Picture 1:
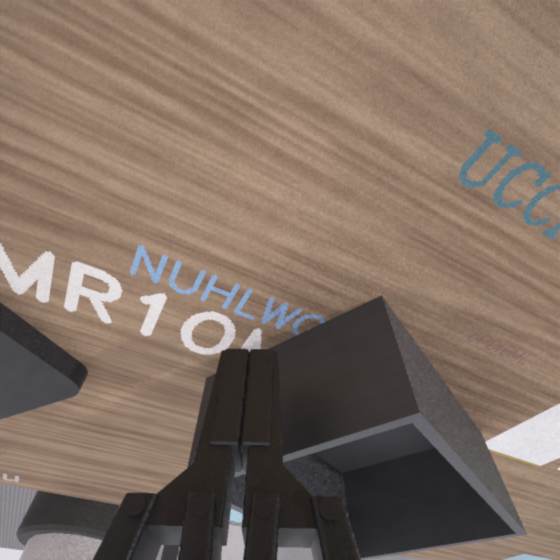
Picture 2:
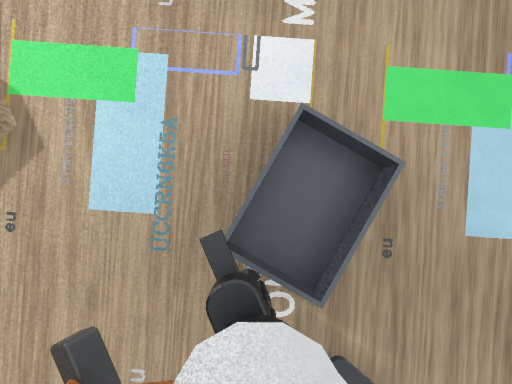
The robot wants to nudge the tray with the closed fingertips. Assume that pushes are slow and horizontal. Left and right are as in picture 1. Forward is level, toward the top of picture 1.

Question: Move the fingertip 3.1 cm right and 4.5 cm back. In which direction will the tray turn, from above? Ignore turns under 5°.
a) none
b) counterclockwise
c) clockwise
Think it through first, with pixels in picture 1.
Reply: The push goes from (250, 364) to (327, 428).
In picture 1, it goes mostly right.
The center of mass is at (360, 441). Projected to the push's height, it's at (363, 454).
The push's line passes through the center of mass.
Pushing right, through the center of mass, slides it with almost no turn.
Answer: a

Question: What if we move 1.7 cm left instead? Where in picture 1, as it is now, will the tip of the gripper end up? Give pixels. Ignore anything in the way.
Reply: (203, 364)

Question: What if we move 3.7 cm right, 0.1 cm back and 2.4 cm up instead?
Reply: (366, 432)
